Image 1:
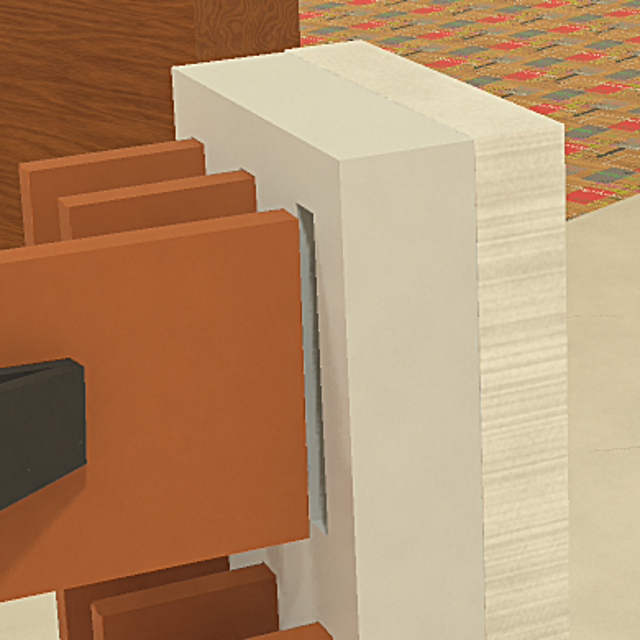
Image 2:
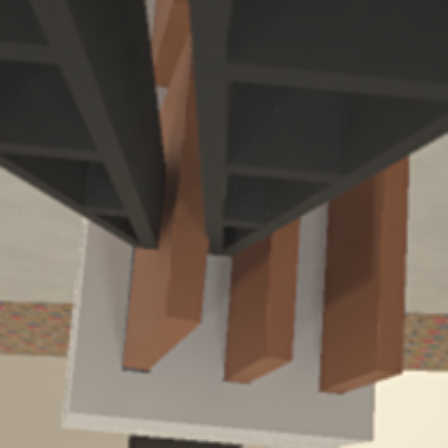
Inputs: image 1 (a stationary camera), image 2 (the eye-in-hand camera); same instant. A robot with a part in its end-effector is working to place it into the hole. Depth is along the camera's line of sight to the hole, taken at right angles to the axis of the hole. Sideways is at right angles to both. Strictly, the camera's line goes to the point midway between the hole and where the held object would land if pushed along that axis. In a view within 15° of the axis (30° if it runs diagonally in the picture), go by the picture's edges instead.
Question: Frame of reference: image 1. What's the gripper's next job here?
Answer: It's lined up and straight, so push it straight in.
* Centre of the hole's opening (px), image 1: (312, 372)
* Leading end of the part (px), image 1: (297, 375)
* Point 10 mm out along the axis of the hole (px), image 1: (254, 383)
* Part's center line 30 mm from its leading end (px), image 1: (118, 407)
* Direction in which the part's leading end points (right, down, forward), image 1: [0.93, -0.14, 0.34]
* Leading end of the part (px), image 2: (147, 256)
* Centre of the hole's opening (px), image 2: (145, 260)
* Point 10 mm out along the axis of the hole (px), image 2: (152, 247)
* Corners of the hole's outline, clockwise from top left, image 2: (141, 151), (169, 156), (150, 373), (121, 370)
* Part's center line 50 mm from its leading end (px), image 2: (193, 173)
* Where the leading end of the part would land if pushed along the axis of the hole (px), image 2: (145, 260)
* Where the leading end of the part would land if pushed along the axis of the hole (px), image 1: (312, 372)
